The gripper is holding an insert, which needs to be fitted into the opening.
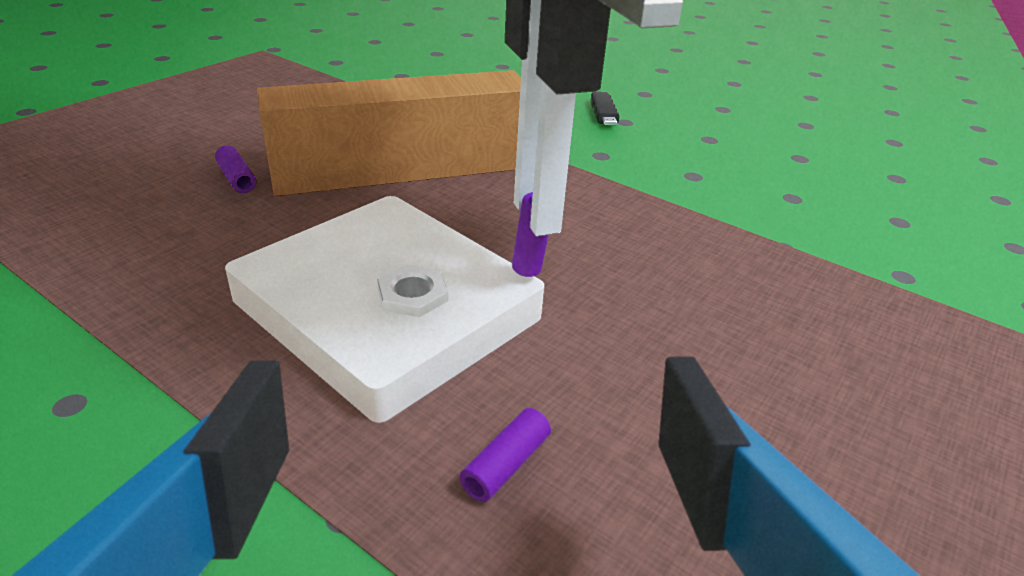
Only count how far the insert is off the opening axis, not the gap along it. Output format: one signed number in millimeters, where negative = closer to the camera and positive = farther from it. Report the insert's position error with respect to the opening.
12
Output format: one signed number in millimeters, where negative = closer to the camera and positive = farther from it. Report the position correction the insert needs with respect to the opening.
-12
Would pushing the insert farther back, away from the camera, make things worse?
Yes
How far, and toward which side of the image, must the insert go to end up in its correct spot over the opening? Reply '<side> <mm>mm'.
left 43mm
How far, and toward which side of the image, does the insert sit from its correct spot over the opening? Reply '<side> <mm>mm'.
right 43mm
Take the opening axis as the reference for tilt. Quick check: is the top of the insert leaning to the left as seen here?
No.
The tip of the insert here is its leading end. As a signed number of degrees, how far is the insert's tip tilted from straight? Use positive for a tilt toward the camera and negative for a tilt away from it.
-8.9°
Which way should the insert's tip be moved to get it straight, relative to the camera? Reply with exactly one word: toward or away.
toward
